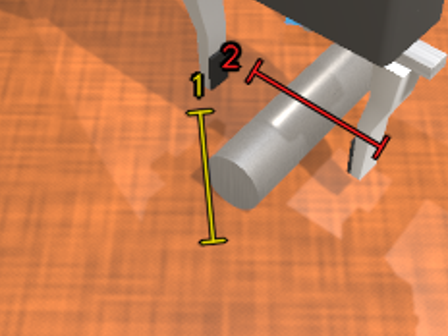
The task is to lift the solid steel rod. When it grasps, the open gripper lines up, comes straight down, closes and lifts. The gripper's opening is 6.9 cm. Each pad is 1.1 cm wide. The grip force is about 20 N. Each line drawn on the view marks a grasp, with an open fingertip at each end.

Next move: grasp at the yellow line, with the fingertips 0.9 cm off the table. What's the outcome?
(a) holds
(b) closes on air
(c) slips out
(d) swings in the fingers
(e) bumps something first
c
